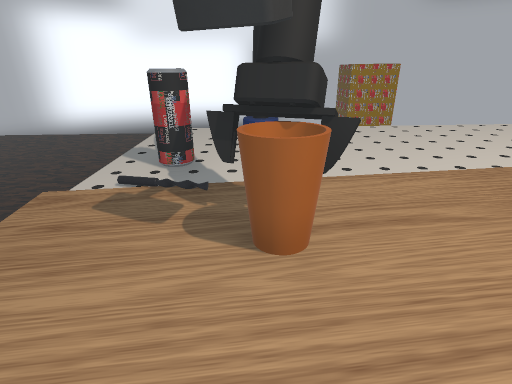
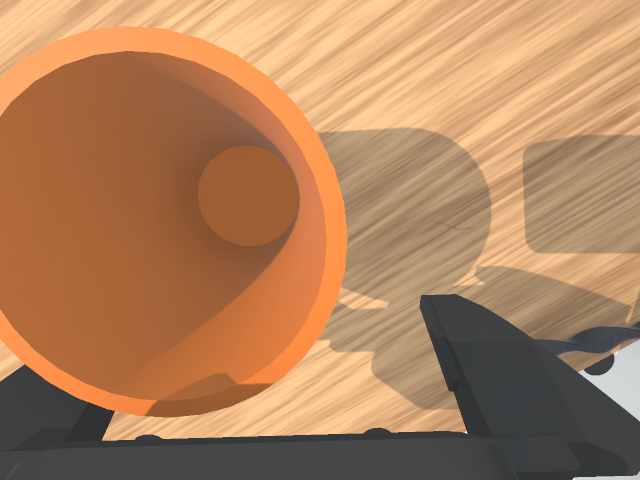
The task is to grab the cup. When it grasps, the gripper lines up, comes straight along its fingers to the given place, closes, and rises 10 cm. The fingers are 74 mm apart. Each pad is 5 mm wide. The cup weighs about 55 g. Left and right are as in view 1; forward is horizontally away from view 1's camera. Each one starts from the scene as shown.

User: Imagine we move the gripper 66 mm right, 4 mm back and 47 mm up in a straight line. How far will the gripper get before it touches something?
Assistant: All the way

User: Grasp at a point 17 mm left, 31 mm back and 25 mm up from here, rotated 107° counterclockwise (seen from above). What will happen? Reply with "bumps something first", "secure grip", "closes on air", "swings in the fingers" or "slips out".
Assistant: slips out

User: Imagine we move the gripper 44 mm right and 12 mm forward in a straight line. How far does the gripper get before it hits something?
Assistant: All the way
